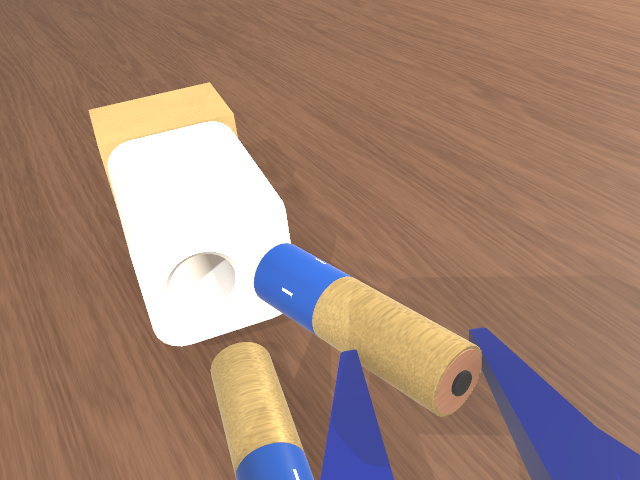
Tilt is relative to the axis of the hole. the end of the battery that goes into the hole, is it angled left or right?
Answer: left
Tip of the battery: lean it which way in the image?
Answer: Right
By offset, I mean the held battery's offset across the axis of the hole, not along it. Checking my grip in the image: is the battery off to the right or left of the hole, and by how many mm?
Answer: Right, 20.4 mm
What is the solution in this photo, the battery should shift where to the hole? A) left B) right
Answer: A
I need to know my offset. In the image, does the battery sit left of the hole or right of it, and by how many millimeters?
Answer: Right of it, 20.4 mm
